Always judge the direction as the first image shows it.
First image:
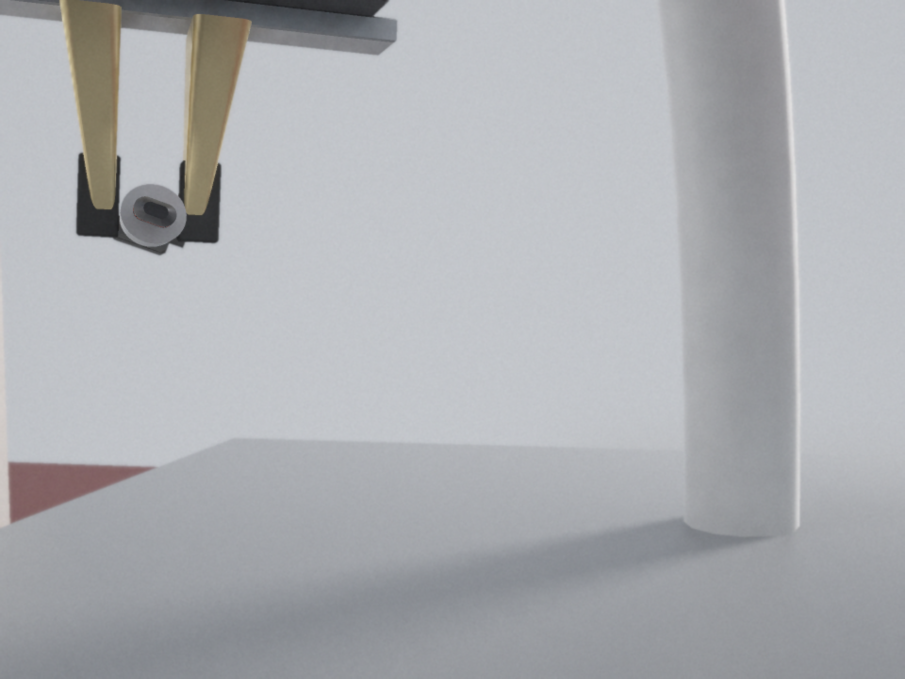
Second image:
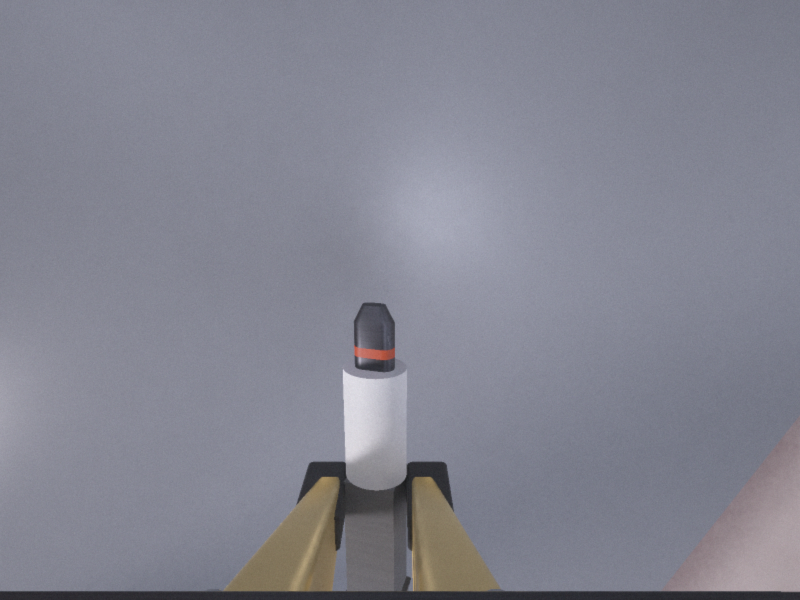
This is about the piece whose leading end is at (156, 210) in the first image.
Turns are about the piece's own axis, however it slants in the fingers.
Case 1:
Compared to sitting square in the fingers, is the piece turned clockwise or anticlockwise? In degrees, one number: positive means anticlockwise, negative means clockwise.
-17
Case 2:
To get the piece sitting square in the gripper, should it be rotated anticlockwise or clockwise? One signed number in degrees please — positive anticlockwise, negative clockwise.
+17
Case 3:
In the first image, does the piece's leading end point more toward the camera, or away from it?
toward
